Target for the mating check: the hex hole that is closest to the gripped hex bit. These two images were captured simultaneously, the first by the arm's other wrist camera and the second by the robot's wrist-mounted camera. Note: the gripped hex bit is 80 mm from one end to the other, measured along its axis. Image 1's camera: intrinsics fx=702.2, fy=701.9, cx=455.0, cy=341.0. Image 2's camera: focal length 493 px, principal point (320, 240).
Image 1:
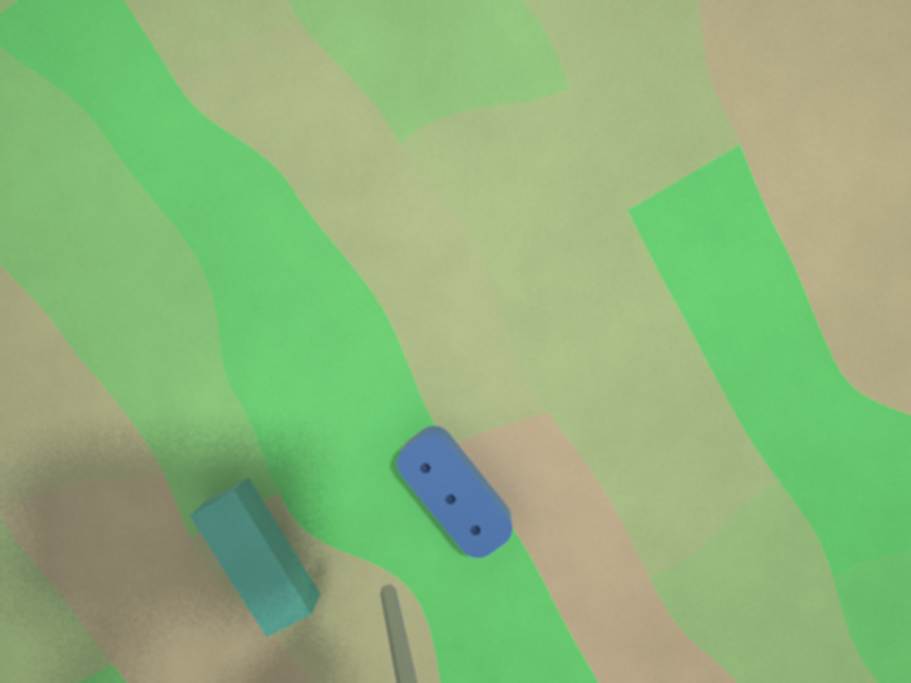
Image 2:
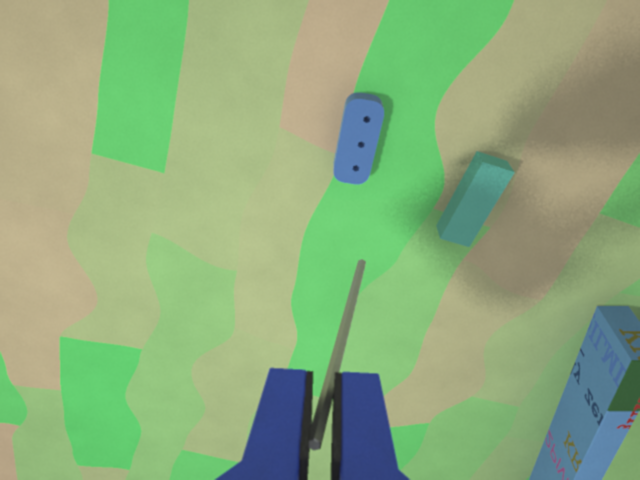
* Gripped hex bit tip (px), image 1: (388, 590)
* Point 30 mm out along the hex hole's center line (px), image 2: (358, 202)
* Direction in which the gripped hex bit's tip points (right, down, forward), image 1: [-0.20, -0.16, 0.97]
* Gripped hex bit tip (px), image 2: (361, 262)

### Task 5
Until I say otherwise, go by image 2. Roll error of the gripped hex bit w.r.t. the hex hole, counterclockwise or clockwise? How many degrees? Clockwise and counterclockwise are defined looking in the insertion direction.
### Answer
Hard to tell from this view: probably between 20° clockwise and 12° counterclockwise. I'd look again from closer, or from another side.
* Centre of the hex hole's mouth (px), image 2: (355, 168)
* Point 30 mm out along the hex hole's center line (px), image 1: (412, 508)
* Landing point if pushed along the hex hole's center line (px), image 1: (425, 468)

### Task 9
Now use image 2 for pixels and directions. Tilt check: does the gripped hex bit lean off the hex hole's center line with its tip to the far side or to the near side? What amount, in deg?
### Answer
Far side, 12°

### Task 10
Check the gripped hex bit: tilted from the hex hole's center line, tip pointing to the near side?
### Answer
No
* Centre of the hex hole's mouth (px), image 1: (425, 468)
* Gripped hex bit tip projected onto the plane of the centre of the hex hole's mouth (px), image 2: (355, 168)
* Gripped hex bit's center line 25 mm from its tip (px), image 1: (405, 674)
